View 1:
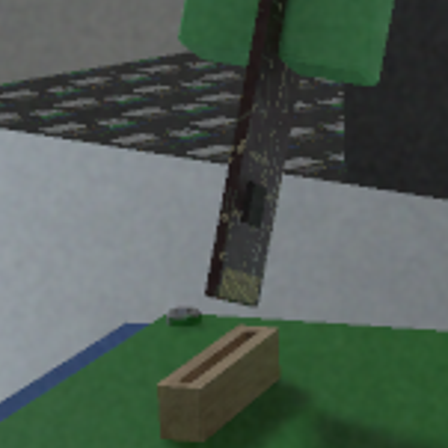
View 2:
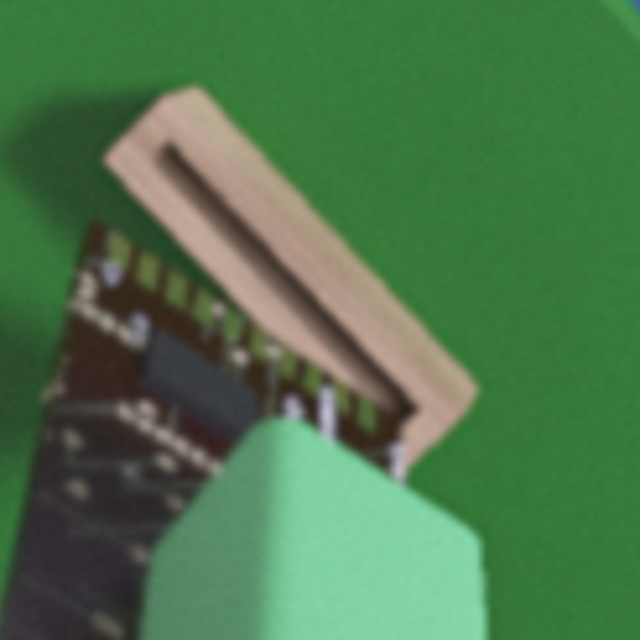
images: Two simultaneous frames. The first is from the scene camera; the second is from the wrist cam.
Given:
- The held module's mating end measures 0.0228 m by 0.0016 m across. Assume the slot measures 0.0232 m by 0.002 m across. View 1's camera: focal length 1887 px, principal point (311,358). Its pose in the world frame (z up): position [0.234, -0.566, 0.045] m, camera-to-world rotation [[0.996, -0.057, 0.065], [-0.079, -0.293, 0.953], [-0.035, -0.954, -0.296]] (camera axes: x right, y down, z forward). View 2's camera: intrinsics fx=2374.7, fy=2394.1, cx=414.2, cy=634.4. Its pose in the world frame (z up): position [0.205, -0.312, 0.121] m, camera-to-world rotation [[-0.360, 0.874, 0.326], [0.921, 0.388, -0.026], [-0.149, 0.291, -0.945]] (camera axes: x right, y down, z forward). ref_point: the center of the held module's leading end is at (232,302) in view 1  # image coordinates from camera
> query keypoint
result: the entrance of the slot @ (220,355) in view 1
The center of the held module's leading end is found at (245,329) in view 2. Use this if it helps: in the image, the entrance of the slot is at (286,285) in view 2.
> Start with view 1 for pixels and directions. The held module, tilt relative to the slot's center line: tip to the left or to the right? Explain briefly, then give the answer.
Tip at (232,302)
30 mm back along its center line: (275,72)
If it were straight, that would be at (220,68)
The difference has a component of 55.4 px to the right
At about 7.94 px/mm, that's 55.4 / 7.94 = 7.0 mm
Its back end leans asin(7.0 / 30) = 13° that way, so its tip points to the left
Final answer: left
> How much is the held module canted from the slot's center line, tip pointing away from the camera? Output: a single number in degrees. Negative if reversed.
-16
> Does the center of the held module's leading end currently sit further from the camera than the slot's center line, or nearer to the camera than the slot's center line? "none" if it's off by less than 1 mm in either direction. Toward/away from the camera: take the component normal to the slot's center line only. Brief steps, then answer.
View 1: tip at (232,302), slot at (220,355)
View 2: tip at (245,329), slot at (286,285)
Let g be the gap along the axis, d the offset away from view 1's camera, and s the offset to the right in view 1
s ≈ 1.9 mm
In view 1 it looks 6.7 mm out along the axis: 0.96 g + 0.29 d = 6.7
In view 2 it looks 0.6 mm across the axis (down is positive): 0.87 d + 0.5 s = 0.6
Solving: g = 7.1 mm, d = -0.4 mm
Final answer: none
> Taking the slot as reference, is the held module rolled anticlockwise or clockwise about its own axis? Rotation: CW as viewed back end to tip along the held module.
anticlockwise
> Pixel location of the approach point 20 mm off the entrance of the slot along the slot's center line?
(212,204)
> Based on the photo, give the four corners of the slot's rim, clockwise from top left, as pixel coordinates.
(176,381), (246,330), (260,331), (191,382)
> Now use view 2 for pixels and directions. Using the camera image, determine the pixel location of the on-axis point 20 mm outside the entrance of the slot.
(214,341)
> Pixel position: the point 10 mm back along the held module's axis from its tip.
(238,413)
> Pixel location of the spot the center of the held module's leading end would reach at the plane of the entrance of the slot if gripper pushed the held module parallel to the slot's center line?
(269,310)
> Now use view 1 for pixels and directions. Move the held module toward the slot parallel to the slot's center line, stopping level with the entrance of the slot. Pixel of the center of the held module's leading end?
(234,355)
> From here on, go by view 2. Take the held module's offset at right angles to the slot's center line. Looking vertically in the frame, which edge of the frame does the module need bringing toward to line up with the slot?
The top edge
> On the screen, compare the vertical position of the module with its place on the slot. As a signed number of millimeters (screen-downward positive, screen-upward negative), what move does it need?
-1.6 mm
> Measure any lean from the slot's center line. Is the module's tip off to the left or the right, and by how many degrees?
The left, 9°
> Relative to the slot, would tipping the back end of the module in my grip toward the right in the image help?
No
